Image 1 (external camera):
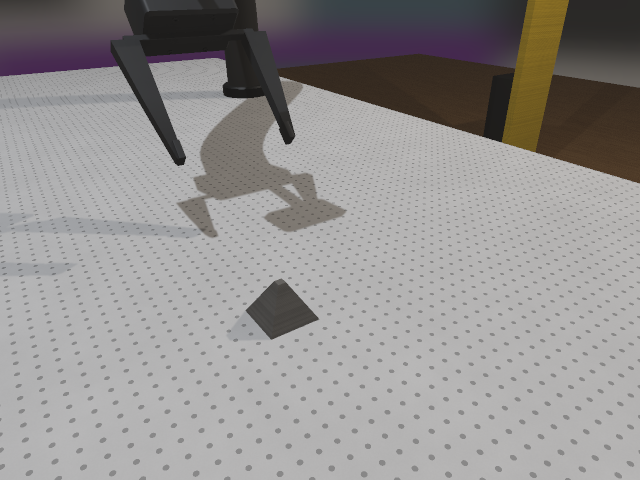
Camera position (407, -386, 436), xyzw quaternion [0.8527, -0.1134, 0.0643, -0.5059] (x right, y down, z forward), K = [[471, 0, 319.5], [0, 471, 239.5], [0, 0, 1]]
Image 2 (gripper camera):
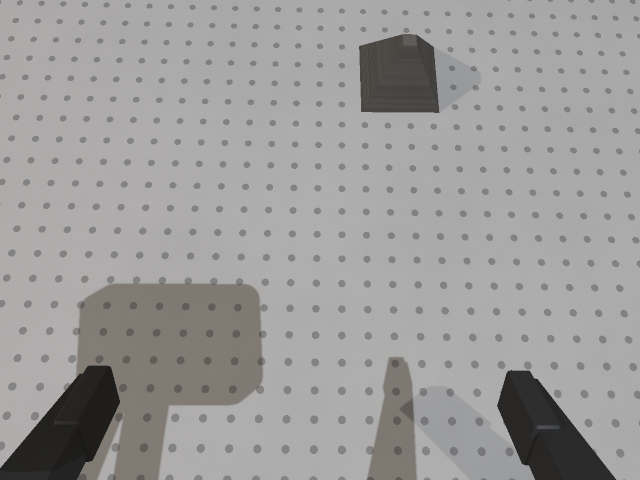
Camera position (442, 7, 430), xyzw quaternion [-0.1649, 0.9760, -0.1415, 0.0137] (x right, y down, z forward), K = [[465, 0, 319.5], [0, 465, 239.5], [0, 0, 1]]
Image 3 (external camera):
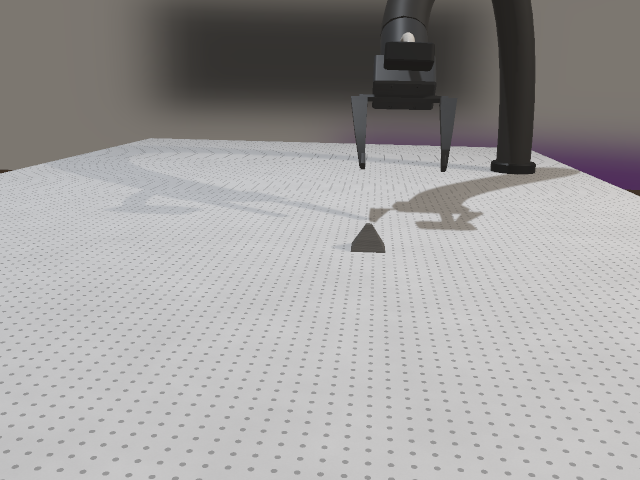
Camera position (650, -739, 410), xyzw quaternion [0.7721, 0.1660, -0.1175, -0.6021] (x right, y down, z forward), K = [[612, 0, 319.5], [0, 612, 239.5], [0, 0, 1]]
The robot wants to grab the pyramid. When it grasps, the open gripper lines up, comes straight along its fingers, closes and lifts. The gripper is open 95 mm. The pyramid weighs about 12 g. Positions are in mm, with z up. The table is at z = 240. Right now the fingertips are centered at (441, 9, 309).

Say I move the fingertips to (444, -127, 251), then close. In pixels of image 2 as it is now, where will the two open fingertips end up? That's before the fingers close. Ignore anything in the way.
(299, 76) and (510, 81)

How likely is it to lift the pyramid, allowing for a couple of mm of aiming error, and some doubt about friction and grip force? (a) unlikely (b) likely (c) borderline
c

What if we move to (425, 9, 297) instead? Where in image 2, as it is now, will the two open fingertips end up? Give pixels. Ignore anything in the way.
(191, 404) and (542, 407)

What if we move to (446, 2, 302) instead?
(123, 350) and (480, 355)

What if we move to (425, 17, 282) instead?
(191, 425) and (511, 428)
